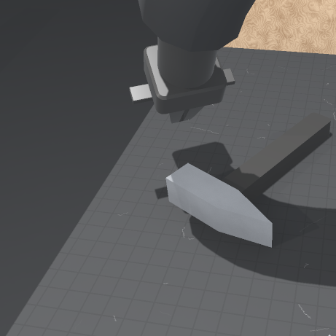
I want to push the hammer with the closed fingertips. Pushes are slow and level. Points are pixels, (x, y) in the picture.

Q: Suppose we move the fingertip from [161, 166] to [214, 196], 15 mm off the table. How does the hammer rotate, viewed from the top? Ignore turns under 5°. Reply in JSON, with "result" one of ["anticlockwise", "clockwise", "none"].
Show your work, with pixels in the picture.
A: In the picture, it goes mostly right.
The center of mass is at [219, 197].
The push's line passes through the center of mass.
Pushing right, through the center of mass, slides it with almost no turn.
Answer: {"result": "none"}
